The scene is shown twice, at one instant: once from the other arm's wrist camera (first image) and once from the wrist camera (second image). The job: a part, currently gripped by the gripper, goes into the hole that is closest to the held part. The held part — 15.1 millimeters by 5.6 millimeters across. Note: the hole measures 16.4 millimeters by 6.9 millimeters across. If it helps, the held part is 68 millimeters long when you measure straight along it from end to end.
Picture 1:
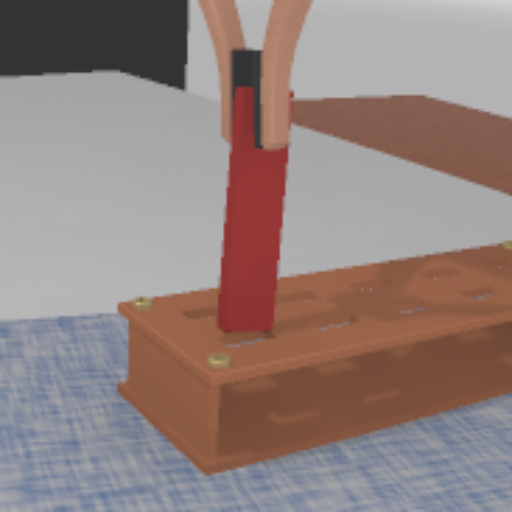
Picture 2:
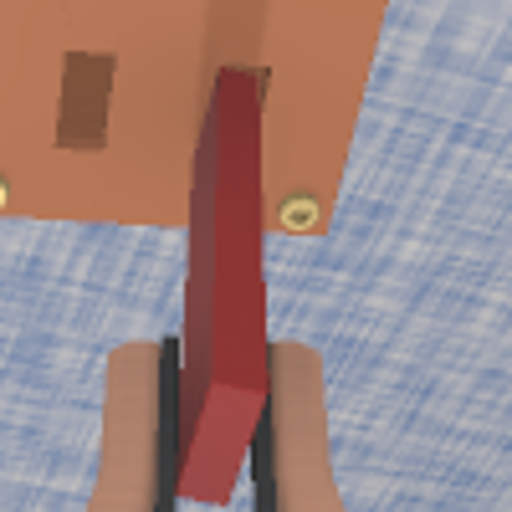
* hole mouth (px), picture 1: x=246, y=337
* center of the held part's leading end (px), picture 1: x=244, y=329
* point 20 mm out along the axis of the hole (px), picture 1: x=251, y=270
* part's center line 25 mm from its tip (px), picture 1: x=251, y=242
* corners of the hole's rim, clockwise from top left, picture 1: x=215, y=338, x=264, y=329, x=277, y=337, x=227, y=347
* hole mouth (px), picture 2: x=237, y=114
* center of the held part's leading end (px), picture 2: x=225, y=117
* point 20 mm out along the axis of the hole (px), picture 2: x=254, y=203
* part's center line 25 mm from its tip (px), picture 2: x=223, y=213
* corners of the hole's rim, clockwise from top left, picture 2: x=222, y=63, x=272, y=67, x=251, y=162, x=204, y=158
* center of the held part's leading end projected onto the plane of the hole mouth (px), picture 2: x=223, y=110
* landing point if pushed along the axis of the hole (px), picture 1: x=244, y=335
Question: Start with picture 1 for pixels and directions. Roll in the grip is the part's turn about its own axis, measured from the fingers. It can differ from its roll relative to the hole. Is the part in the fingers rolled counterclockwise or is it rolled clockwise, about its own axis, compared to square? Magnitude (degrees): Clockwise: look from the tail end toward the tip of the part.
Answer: 14° clockwise
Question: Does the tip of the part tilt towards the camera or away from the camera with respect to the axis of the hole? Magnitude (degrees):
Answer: 9° towards
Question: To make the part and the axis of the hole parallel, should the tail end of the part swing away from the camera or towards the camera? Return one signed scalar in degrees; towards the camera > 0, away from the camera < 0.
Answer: +9
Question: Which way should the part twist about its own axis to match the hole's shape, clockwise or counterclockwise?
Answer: counterclockwise
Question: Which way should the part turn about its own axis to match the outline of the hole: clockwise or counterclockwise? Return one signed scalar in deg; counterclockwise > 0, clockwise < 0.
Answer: +6
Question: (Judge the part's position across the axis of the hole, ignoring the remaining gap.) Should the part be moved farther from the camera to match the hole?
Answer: No
